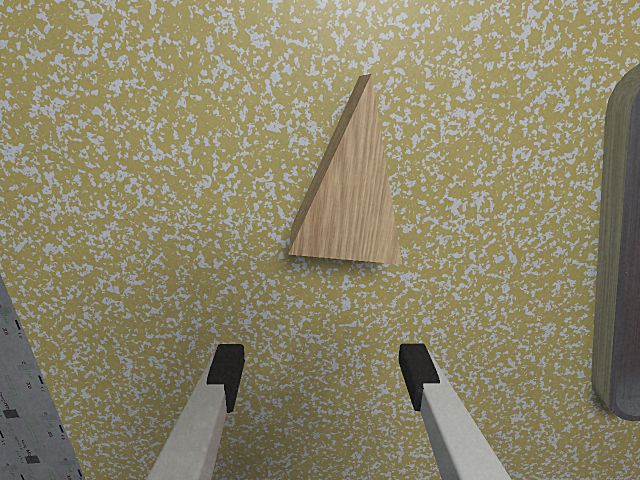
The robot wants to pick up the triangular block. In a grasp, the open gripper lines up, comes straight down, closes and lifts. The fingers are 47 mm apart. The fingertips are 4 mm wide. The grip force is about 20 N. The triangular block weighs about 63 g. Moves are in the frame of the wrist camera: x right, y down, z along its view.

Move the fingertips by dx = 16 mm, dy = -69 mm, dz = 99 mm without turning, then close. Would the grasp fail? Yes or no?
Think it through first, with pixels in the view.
Open fingertips: (307, 176) and (392, 176)
Their height above the table: 5 mm
Way in: clear.
The fingers overlap it by 39 mm from their tips.
Width at the pads: 35 mm
Once gripped, the pads press on it about 20° from head-on.
Weight: about 63 g
Center of mass: (349, 192), 5 mm horizontally from the middle of where it's gripped
The pads can hold that.
Answer: No
